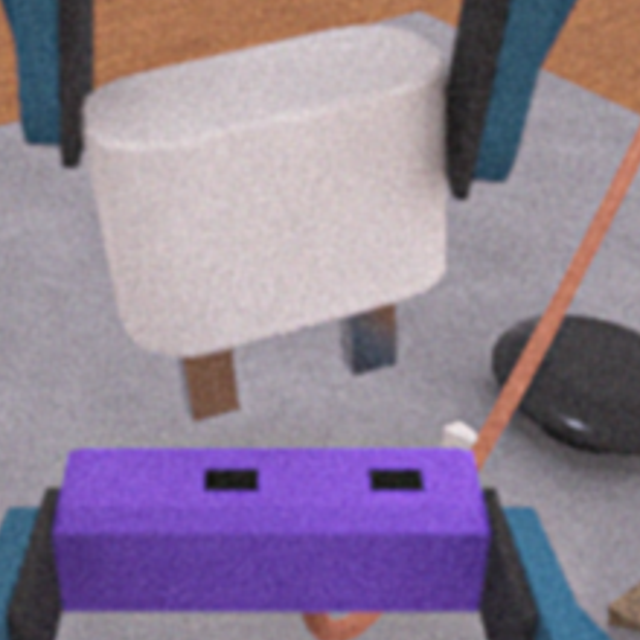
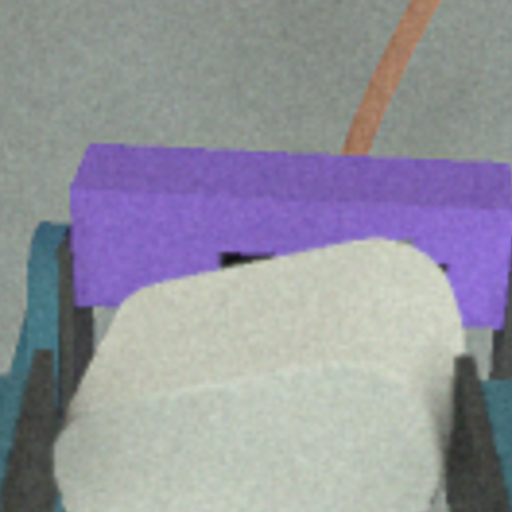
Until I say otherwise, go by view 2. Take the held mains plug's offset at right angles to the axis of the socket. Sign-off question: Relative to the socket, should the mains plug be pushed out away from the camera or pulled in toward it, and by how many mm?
Out away from the camera, 5.6 mm
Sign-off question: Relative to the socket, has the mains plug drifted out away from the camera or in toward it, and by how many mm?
In toward the camera, 5.6 mm
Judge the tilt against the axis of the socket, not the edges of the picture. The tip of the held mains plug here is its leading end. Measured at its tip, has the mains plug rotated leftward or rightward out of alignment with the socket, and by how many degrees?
Rightward, 5°
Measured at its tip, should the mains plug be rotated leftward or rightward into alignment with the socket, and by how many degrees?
Leftward, 5°
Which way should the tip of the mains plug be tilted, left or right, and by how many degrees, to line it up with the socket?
Left, 5 degrees
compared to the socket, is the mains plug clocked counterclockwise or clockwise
counterclockwise
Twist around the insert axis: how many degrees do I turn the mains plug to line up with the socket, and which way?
19°, clockwise
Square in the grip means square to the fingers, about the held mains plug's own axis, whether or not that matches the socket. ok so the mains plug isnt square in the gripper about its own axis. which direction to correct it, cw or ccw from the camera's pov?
cw
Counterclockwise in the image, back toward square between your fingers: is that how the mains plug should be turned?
No
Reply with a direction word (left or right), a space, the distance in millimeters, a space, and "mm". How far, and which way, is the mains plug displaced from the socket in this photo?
left 3.3 mm
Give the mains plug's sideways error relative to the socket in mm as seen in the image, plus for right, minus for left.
-3.3 mm
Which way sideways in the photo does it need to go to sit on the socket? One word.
right
